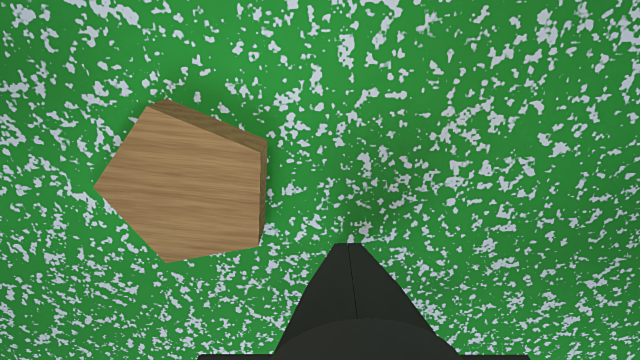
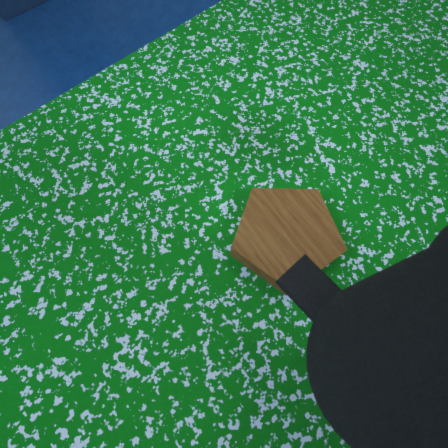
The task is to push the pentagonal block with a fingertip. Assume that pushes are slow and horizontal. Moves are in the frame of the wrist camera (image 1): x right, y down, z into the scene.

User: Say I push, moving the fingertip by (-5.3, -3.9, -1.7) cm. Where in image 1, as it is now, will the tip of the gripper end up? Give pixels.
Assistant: (219, 163)

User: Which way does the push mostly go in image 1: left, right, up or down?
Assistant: left

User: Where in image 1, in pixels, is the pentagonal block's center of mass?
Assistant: (193, 187)

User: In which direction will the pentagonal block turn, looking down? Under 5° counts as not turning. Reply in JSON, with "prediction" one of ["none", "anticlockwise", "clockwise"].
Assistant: {"prediction": "anticlockwise"}
